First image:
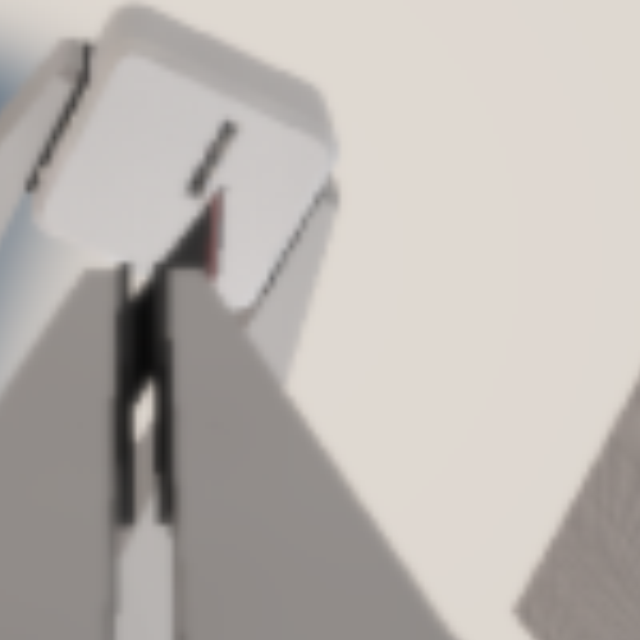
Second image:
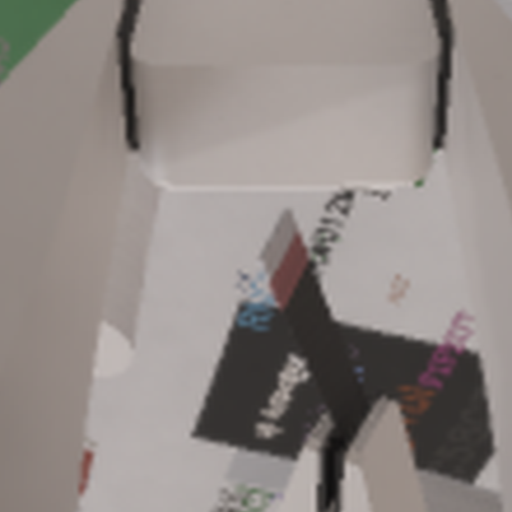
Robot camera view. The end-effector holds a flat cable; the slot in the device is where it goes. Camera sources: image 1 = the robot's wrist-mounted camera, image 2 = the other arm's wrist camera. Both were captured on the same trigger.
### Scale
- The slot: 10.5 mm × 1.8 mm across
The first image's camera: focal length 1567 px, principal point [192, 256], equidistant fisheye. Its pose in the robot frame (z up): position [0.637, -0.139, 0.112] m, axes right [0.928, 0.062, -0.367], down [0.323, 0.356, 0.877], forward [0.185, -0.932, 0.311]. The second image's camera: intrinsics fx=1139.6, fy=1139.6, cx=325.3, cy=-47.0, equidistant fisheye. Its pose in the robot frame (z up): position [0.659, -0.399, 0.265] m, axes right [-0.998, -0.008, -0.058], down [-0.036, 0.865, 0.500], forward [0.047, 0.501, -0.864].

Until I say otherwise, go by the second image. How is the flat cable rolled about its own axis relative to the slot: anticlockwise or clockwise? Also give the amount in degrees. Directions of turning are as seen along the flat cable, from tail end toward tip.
Anticlockwise, 25°

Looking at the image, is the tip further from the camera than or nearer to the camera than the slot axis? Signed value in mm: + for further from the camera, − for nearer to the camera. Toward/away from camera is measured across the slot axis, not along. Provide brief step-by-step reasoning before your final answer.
The second image: tip at [273, 233], slot at [273, 104]
The first image: tip at [220, 228], slot at [211, 160]
Let g be the gap along the axis, d the offset away from the second image's camera, and s the offset to the right in the second image
s ≈ -0.1 mm
In the second image it looks 16.4 mm out along the axis: 0.84 g - 0.54 d = 16.4
In the first image it looks 0.2 mm across the axis (right is positive): 0.56 d - 0.83 s = 0.2
Solving: g = 19.7 mm, d = 0.2 mm
Final answer: 0.2

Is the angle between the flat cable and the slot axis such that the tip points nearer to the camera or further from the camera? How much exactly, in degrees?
Nearer, 7°

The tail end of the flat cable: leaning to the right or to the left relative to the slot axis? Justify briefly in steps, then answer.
Tip at [273, 233]
30 mm back along its center line: [331, 369]
If it were straight, that would be at [276, 393]
The difference has a component of 55.7 px to the right
At about 6.98 px/mm, that's 55.7 / 6.98 = 8.0 mm
Its tail end leans asin(8.0 / 30) = 15° that way, so its tip points to the left
Final answer: Right
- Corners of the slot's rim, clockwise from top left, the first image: [225, 120], [238, 126], [198, 199], [185, 193]
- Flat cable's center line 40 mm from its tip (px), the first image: [155, 322]
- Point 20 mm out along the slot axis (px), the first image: [219, 230]
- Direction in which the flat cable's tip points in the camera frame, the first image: [0.15, -0.21, 0.96]
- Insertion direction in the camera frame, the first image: [-0.03, -0.43, 0.90]
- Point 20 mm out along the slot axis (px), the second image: [275, 236]
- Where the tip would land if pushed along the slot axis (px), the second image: [271, 104]
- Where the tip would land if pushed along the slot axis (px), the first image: [213, 160]

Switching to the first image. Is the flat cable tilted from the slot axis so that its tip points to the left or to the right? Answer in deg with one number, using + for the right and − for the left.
9
